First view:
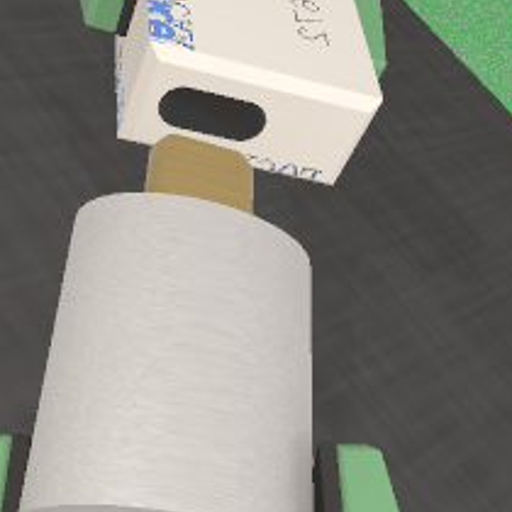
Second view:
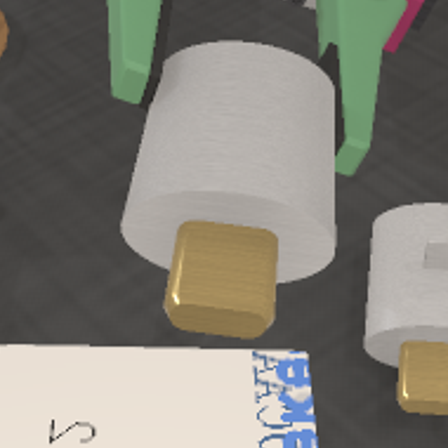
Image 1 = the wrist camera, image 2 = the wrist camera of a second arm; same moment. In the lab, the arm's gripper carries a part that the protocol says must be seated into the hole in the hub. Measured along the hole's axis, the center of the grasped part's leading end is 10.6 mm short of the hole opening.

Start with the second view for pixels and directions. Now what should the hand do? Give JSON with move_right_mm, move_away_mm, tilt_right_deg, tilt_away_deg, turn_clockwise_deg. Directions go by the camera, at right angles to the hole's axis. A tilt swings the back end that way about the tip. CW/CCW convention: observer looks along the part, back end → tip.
{"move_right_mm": -2.6, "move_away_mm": 0.2, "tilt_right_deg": -6, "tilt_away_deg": -4, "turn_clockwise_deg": 2}

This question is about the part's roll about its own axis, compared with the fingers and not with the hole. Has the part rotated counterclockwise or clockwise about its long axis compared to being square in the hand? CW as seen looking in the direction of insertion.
Clockwise
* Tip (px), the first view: (202, 155)
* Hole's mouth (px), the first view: (212, 114)
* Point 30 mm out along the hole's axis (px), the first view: (229, 259)
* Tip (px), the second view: (217, 321)
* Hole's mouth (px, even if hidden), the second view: (200, 383)
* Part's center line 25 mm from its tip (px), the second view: (231, 209)
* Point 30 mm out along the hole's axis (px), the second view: (197, 227)
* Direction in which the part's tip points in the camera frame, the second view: [-0.12, 0.76, -0.64]
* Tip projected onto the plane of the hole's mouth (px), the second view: (220, 381)
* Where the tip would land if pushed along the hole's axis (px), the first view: (197, 108)
